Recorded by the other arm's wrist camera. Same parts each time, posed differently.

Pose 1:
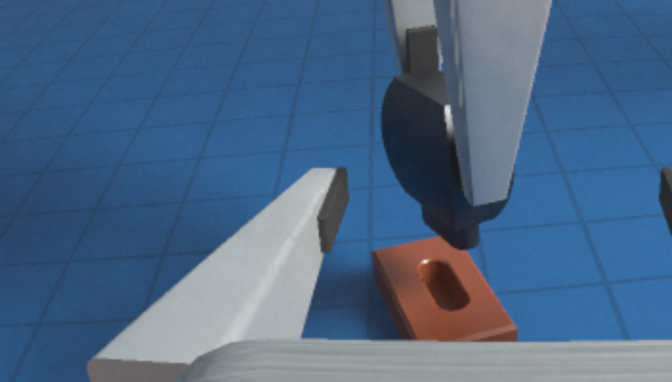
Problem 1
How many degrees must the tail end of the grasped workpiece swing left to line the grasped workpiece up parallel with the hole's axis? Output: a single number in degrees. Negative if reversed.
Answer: -1
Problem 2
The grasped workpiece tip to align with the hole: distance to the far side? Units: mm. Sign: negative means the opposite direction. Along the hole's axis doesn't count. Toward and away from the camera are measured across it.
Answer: -1
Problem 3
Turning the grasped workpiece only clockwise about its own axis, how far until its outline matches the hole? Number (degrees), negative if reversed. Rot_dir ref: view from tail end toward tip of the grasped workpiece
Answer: 10
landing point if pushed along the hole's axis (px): (453, 280)
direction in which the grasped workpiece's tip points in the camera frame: [0.04, 0.90, 0.43]

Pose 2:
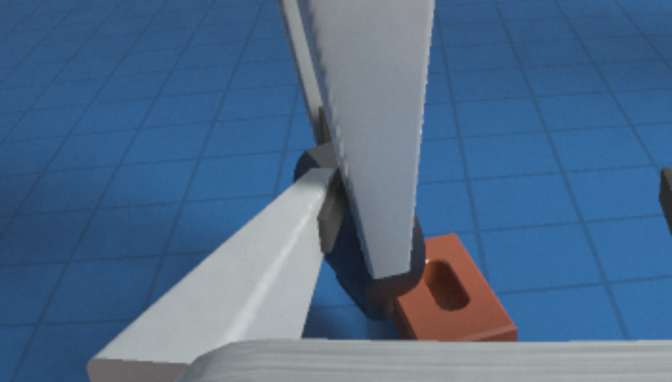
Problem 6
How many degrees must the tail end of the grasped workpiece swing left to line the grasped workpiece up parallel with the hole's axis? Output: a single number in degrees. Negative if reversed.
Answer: 1
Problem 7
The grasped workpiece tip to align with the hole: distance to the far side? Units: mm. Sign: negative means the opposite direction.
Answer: 3
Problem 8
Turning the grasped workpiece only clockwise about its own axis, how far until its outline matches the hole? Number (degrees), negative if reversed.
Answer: 14
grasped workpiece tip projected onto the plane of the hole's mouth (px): (364, 298)
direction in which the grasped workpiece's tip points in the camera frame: [-0.02, 0.83, 0.56]

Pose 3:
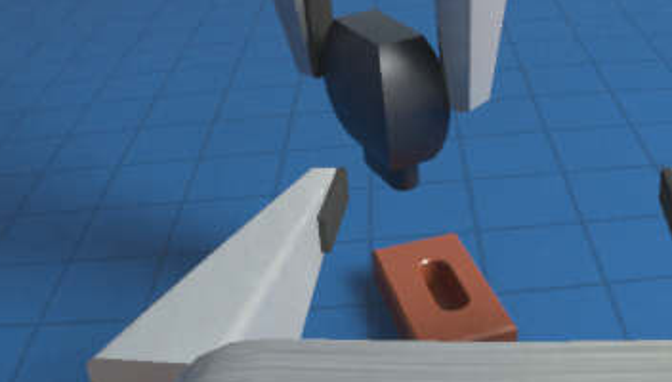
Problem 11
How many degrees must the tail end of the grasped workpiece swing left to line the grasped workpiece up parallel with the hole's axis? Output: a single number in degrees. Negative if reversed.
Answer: -1
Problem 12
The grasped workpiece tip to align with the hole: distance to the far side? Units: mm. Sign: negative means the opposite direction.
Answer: -7
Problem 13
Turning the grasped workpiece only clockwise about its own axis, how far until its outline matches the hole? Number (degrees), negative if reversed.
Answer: 11
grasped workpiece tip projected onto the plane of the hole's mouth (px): (400, 266)
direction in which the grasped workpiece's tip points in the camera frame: [0.04, 0.88, 0.47]

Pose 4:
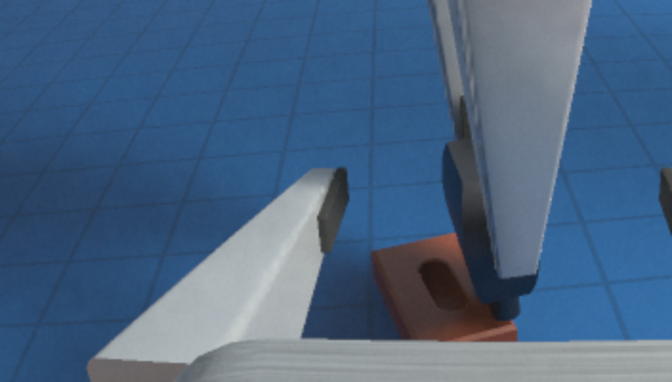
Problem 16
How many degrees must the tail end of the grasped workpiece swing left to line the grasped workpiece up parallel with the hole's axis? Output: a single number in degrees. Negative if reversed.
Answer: -6
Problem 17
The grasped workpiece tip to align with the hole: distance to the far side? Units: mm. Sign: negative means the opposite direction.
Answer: 8
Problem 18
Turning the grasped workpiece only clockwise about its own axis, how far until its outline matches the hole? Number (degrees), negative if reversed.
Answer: -10
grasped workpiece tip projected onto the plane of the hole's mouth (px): (500, 302)
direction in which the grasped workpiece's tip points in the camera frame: [0.13, 0.90, 0.41]

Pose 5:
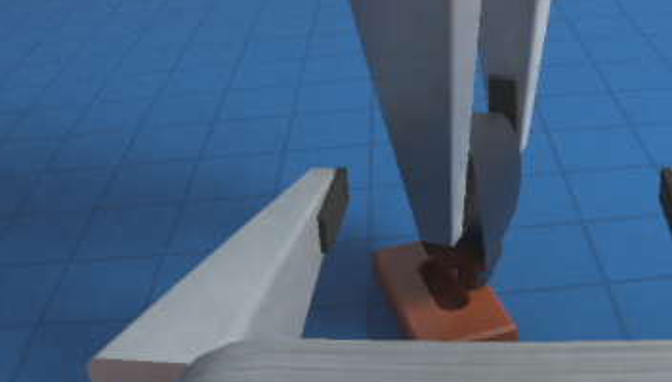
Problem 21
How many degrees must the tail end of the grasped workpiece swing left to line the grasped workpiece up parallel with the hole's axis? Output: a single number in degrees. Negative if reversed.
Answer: -4
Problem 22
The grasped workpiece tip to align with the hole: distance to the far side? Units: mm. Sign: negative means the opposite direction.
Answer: -3
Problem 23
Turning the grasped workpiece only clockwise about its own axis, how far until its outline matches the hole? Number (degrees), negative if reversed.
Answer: -36
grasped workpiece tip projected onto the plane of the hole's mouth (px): (482, 272)
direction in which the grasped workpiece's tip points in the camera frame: [0.09, 0.90, 0.43]

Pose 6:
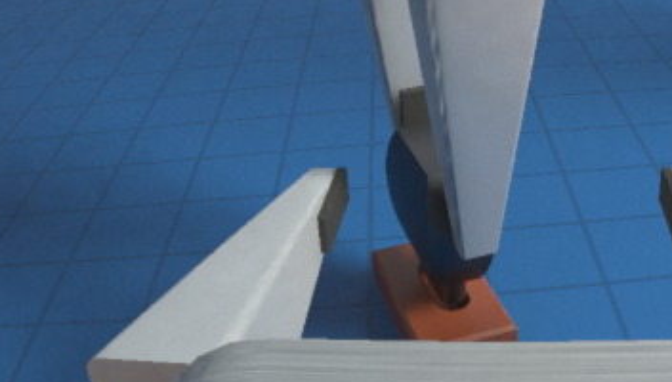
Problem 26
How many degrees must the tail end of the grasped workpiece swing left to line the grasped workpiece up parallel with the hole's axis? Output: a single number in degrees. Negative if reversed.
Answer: 0
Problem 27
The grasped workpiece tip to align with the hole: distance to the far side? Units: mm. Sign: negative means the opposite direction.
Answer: 0
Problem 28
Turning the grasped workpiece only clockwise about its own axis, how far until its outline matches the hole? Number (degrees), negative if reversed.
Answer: 0
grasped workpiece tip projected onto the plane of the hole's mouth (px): (442, 283)
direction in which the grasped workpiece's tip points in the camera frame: [0.02, 0.87, 0.48]

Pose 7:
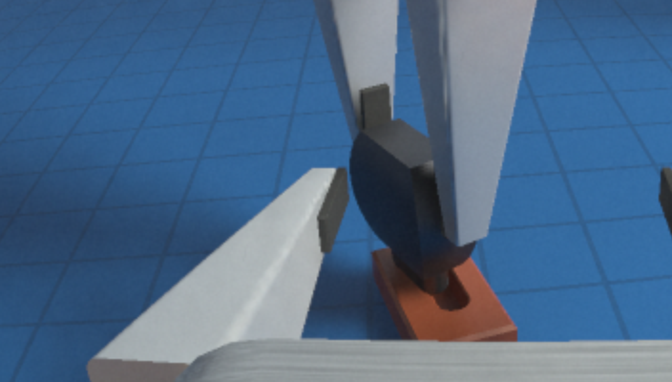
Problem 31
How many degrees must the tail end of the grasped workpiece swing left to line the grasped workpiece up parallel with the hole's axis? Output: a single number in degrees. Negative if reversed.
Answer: -2
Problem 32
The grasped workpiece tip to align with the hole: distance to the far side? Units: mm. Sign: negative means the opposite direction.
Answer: -4
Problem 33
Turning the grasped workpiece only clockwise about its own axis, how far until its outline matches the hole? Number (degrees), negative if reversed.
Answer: 13
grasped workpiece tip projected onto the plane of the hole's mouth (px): (420, 274)
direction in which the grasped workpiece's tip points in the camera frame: [0.05, 0.88, 0.48]

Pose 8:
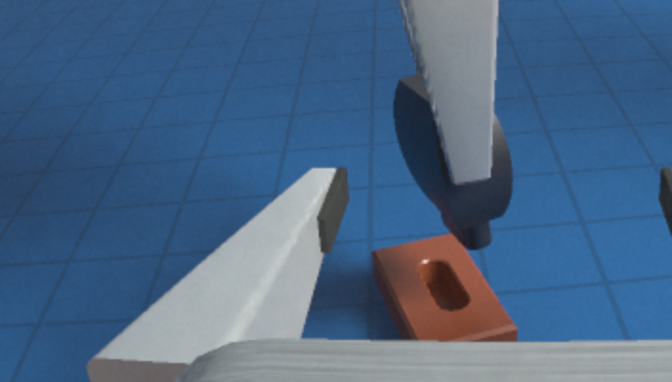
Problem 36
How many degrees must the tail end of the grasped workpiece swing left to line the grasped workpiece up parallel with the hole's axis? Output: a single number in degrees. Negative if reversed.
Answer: -8
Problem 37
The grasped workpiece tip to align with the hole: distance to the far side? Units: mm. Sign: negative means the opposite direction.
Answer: 1
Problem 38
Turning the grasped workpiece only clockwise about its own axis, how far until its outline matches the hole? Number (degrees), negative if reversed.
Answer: 2
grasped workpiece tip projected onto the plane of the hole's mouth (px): (469, 285)
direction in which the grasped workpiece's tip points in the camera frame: [0.16, 0.90, 0.39]
